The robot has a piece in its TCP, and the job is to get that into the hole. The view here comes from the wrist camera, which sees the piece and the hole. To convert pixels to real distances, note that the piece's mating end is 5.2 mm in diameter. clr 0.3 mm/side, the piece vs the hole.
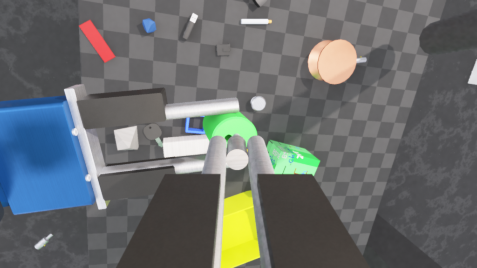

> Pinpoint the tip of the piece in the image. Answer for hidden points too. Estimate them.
(236, 137)
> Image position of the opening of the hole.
(228, 138)
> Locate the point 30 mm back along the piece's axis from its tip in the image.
(237, 155)
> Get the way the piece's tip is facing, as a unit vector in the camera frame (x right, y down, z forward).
[-0.02, -0.31, 0.95]
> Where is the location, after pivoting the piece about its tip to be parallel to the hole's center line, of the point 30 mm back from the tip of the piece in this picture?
(251, 155)
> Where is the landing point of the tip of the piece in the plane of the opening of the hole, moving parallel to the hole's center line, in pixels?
(228, 126)
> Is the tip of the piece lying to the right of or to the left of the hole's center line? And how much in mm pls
left, 0.1 mm
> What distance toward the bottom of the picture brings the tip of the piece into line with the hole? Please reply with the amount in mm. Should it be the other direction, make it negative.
8.5
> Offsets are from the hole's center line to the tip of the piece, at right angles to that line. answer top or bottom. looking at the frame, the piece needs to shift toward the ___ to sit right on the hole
bottom
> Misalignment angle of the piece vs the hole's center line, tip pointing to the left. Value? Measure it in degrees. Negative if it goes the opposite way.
-14
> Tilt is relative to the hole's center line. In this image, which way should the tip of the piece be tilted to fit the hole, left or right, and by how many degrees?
Left, 14 degrees
